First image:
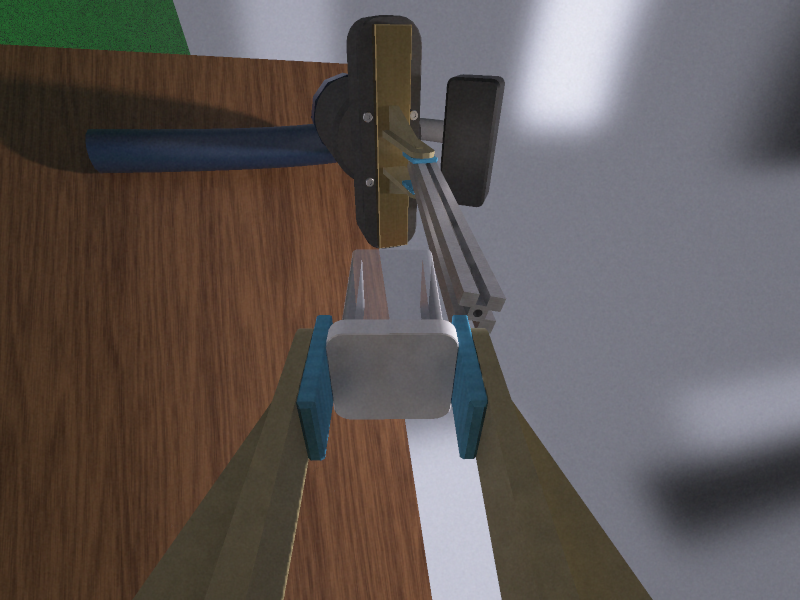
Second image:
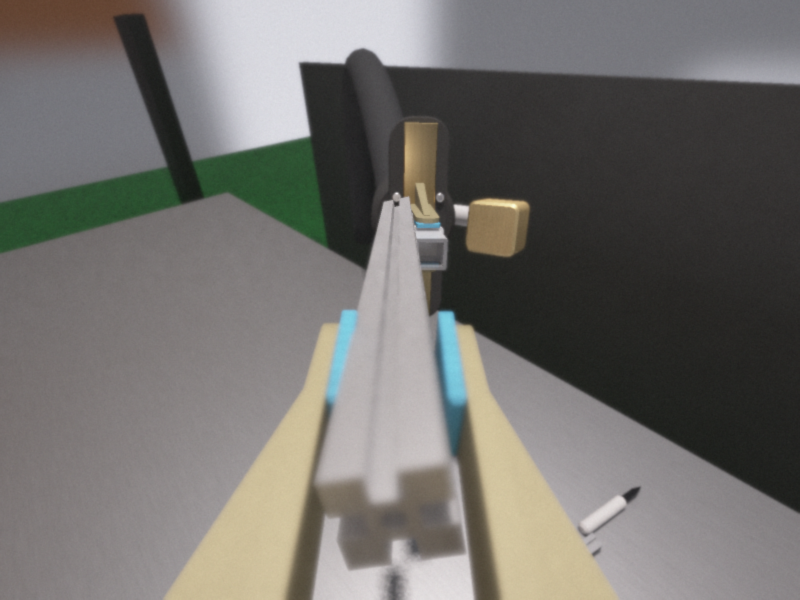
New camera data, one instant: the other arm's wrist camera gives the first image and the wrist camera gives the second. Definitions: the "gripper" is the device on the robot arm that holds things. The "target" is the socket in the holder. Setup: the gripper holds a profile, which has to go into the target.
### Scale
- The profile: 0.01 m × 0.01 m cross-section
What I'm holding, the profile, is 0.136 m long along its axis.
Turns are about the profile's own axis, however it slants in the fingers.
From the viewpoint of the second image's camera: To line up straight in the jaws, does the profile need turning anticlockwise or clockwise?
Clockwise
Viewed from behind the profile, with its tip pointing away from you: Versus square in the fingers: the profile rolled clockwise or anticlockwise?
Anticlockwise
